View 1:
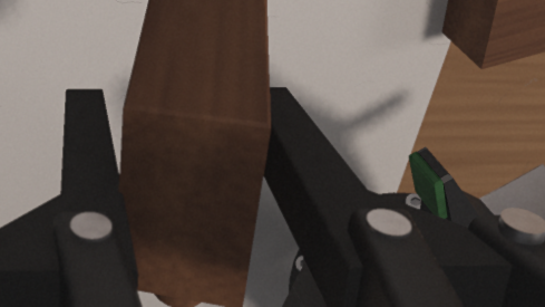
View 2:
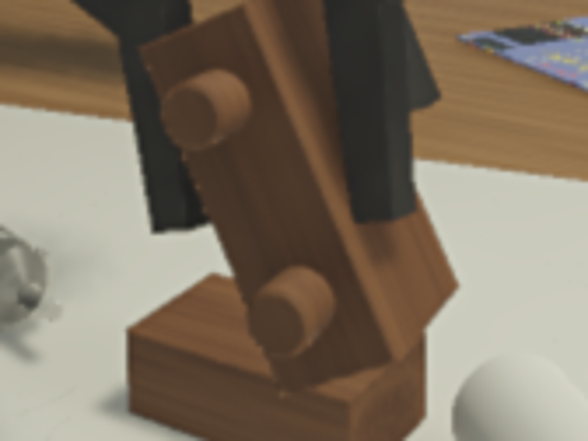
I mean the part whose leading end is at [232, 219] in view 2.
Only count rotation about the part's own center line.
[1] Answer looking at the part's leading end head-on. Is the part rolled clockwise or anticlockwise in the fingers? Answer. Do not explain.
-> anticlockwise

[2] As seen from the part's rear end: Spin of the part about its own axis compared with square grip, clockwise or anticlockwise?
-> clockwise

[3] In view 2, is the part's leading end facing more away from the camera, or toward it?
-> toward
